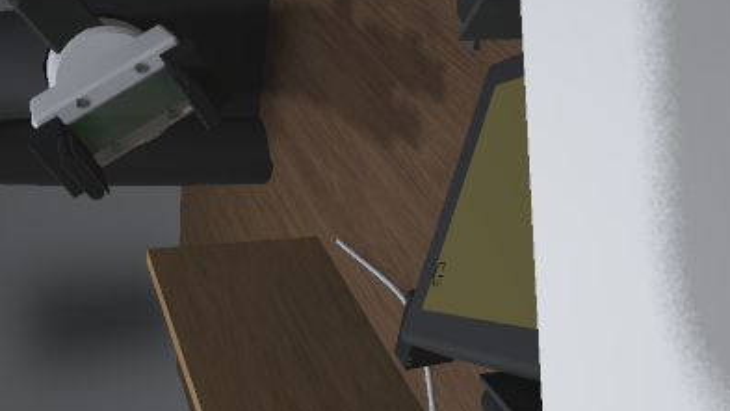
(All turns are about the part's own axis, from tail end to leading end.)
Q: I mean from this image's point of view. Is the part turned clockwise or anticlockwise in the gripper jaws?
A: Clockwise
